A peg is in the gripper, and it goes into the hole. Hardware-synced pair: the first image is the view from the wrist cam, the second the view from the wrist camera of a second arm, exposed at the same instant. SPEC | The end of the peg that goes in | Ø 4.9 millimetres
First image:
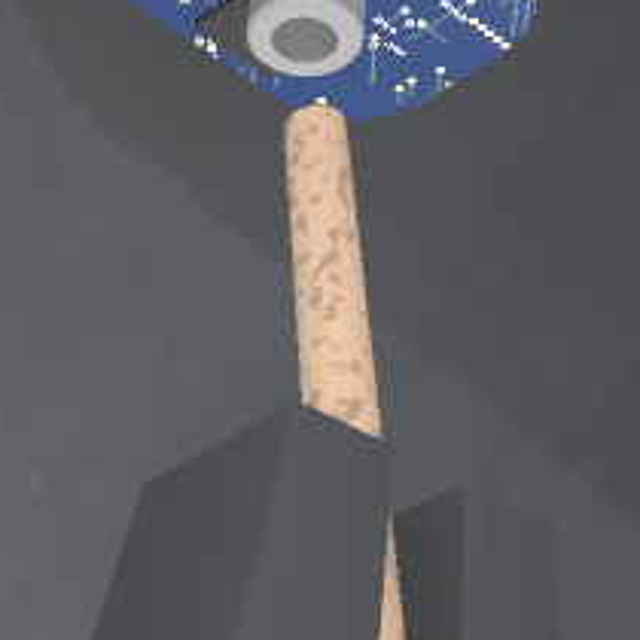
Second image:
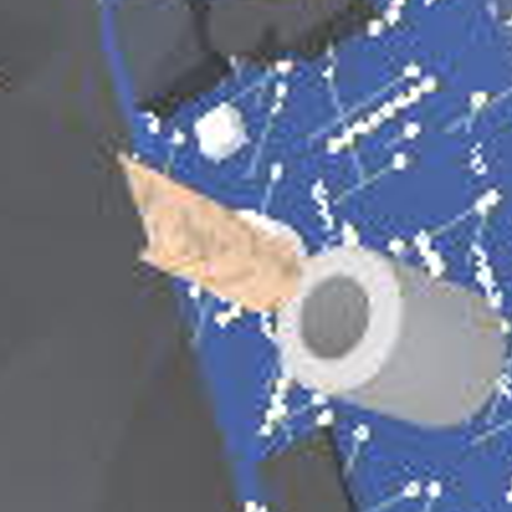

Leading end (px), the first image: (315, 126)
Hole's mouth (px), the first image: (304, 40)
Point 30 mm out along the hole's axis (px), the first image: (271, 374)
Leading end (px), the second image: (266, 274)
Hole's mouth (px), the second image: (334, 317)
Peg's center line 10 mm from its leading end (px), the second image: (186, 234)
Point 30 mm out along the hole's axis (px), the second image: (29, 207)
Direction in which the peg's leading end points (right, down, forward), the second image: [0.47, 0.17, 0.86]
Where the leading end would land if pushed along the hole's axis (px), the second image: (358, 308)
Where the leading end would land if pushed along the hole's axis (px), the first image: (323, 32)

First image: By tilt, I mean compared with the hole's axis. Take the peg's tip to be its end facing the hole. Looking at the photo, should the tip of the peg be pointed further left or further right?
It should be pointed further right.

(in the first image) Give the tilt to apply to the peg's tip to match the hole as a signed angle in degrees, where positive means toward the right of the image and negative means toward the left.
+8°

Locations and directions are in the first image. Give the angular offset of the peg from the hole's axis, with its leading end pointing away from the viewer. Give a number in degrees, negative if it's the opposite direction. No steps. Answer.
+4

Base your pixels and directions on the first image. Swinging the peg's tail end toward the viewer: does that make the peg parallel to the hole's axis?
No

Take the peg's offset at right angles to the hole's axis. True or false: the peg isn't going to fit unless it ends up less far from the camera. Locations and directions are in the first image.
False

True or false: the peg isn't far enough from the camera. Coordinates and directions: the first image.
True

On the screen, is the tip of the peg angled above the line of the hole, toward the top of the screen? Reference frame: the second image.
No

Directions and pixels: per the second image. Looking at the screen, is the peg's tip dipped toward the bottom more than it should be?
Yes

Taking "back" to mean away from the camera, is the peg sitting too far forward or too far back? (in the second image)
too far forward

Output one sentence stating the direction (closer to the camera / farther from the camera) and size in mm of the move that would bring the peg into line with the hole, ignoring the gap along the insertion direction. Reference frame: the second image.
Move it 1.6 mm farther from the camera.

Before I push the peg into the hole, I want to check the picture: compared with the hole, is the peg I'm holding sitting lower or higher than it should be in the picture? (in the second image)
higher

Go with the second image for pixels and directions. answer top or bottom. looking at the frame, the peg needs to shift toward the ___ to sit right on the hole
bottom
